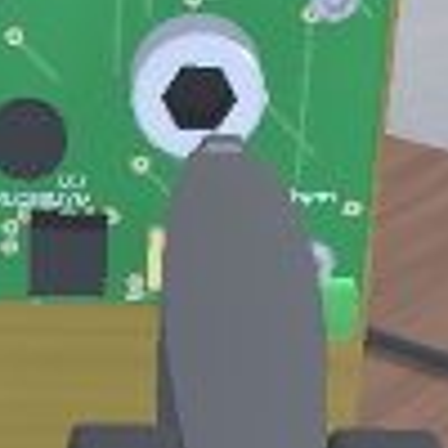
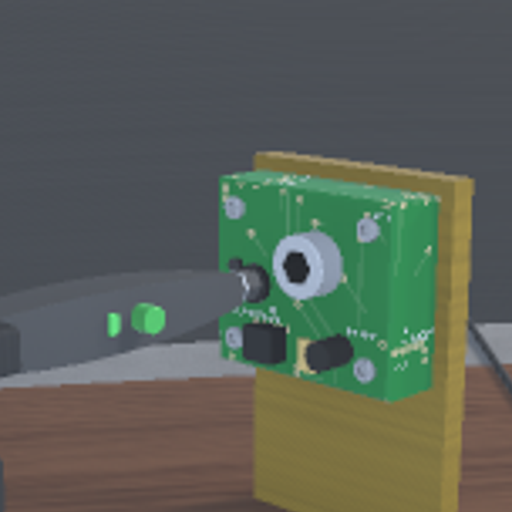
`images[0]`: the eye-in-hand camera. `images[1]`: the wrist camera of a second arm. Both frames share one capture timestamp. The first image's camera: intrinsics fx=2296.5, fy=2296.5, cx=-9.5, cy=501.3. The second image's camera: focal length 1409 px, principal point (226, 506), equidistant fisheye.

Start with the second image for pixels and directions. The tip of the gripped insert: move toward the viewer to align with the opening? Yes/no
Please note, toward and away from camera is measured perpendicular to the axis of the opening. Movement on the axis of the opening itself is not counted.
no
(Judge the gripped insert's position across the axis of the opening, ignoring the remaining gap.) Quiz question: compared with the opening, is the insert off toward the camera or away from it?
Toward it
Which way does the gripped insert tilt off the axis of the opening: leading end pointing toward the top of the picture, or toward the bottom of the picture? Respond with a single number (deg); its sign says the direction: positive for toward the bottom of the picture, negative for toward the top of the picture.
1
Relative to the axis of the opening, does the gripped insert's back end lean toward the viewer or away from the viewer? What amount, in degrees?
2 deg away
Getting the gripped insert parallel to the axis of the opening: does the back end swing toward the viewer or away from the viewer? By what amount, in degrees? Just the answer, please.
2 deg toward
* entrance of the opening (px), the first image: (199, 98)
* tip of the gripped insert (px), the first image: (220, 159)
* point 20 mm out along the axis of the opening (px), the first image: (212, 181)
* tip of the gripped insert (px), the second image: (251, 283)
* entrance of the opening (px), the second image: (296, 267)
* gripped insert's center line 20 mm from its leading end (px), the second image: (167, 301)
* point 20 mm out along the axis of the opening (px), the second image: (220, 285)
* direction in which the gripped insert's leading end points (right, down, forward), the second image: [0.72, -0.25, 0.65]
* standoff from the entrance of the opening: 0.013 m
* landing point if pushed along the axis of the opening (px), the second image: (300, 271)
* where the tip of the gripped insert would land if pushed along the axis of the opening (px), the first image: (211, 105)
